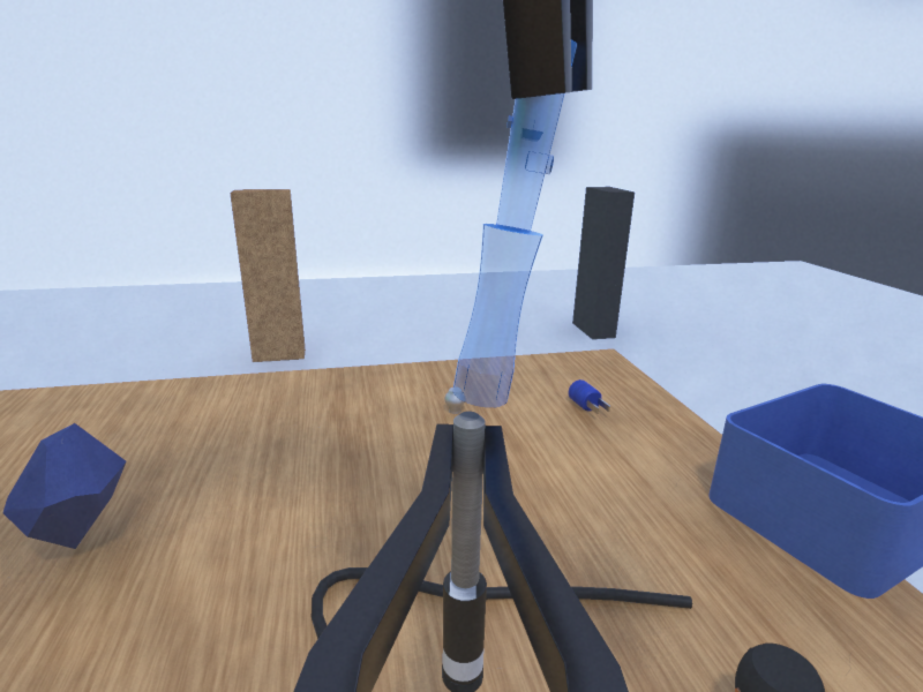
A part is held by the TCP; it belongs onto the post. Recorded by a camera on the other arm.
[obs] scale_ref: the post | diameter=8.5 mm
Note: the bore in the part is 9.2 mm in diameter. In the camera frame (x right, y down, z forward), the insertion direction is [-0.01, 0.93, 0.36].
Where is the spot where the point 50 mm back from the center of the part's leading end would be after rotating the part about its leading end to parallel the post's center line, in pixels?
(486, 207)
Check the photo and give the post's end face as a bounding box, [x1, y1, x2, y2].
[459, 411, 479, 420]
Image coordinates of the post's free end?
(469, 415)
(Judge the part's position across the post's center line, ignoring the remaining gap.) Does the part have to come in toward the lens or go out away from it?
in
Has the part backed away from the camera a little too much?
Yes
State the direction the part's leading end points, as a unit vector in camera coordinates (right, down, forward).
[-0.17, 0.94, 0.30]
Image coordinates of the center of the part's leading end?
(479, 396)
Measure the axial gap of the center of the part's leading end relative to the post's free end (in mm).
4.1 mm
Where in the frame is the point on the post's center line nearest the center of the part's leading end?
(469, 402)
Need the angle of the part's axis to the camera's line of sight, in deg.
68°
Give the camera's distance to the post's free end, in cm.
14.8 cm
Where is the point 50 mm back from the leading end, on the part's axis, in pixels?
(517, 209)
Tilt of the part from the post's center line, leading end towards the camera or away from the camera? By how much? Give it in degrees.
towards, 4°
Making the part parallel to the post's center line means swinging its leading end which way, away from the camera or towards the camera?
away
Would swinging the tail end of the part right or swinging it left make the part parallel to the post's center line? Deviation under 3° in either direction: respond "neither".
left
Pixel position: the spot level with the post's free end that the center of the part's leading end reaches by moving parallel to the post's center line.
(479, 409)
